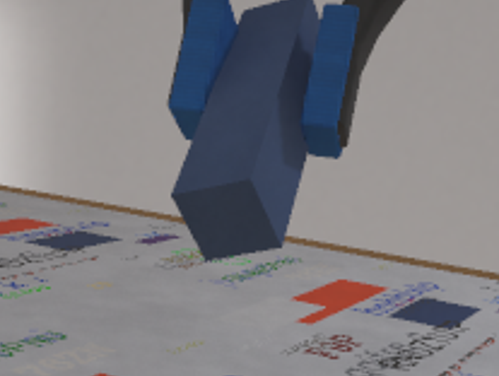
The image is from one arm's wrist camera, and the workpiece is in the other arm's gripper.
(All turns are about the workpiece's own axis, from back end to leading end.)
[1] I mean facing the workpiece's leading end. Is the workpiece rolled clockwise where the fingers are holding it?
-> no
